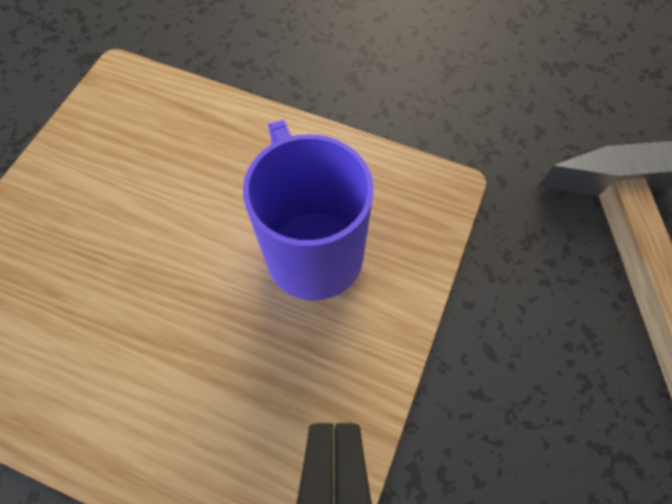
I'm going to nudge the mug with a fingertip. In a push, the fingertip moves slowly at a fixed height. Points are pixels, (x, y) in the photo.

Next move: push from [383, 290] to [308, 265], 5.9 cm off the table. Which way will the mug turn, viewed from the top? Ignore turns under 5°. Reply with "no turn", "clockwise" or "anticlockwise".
clockwise
